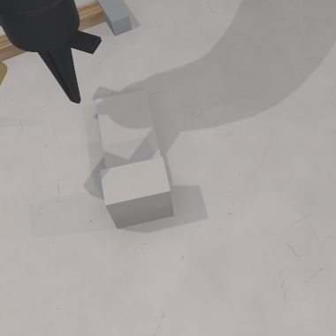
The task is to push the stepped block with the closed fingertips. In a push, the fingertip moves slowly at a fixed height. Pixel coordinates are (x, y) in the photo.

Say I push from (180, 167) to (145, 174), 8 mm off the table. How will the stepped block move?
It slides along with almost no turn.
